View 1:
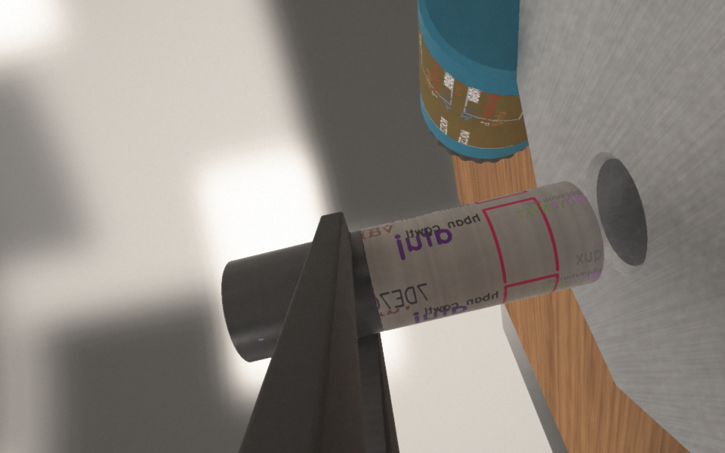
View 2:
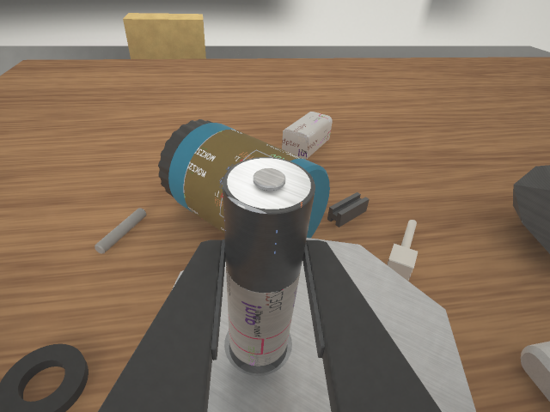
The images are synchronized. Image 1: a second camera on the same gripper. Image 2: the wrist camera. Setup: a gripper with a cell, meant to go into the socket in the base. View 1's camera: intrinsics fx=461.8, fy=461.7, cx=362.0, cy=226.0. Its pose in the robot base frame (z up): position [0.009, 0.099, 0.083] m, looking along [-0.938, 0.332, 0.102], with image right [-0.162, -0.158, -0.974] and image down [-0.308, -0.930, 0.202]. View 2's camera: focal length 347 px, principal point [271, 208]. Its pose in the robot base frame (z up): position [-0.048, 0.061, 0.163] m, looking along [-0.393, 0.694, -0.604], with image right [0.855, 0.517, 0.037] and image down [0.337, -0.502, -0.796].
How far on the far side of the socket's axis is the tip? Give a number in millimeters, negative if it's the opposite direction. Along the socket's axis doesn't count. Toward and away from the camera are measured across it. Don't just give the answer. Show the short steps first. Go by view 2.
View 2: tip at [258, 337], socket at [258, 342]
View 1: tip at [577, 231], socket at [612, 214]
Let g be the gap along the axis, d the offset away from view 2's camera, and s the offset to the right in view 2
s ≈ 0.0 mm
In view 2 it looks 1.8 mm out along the axis: 0.52 g + 0.85 d = 1.8
In view 1 it looks 6.9 mm out along the axis: 0.93 g + 0.27 d - 0.26 s = 6.9
Solving: g = 8.3 mm, d = -2.9 mm
So: -2.9

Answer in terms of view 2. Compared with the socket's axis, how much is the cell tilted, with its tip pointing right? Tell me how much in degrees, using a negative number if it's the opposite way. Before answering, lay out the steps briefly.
Tip at [258, 337]
50 mm back along its center line: [265, 241]
If it were straight, that would be at [261, 232]
The difference has a component of 3.9 px right
At about 3.74 px/mm, that's 3.9 / 3.74 = 1.0 mm
Its tail end leans asin(1.0 / 50) = 1° that way, so its tip points left
So: -1

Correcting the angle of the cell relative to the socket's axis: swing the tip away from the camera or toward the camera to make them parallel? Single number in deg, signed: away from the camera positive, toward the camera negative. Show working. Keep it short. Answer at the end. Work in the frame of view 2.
If it were straight, the cell would be seen about 32° from end-on
It's seen about 28° from end-on
Its tail end leans 32 - 28 = 4° toward the camera, so its tip points away from the camera
So: -4

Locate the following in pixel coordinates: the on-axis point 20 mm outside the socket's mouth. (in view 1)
[513, 233]

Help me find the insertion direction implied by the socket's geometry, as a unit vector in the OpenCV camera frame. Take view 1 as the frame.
[0.97, -0.20, -0.10]

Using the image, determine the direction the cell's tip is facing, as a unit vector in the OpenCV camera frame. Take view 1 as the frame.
[0.97, -0.23, -0.03]

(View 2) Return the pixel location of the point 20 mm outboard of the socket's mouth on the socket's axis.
[259, 310]

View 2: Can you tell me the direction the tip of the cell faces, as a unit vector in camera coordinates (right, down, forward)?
[-0.06, 0.75, 0.66]

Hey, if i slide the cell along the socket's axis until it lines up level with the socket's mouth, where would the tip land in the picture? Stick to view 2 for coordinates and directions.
[258, 349]

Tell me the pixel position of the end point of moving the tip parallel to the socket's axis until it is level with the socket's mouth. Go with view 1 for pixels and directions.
[619, 223]

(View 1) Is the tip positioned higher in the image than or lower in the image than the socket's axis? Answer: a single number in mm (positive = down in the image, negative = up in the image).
2.1

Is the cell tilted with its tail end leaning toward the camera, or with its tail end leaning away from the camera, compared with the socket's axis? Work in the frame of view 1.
toward

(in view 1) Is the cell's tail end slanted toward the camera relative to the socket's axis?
yes
